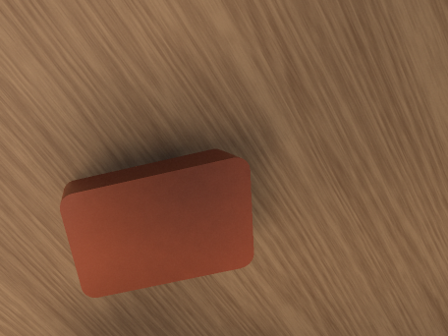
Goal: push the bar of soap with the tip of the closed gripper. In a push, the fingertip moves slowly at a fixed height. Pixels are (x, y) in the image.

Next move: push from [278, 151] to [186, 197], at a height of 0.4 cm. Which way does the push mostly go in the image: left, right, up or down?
left

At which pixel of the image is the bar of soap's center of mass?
[155, 223]

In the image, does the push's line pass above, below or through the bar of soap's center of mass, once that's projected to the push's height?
Through it

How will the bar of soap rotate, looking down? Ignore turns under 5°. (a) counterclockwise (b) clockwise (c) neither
c
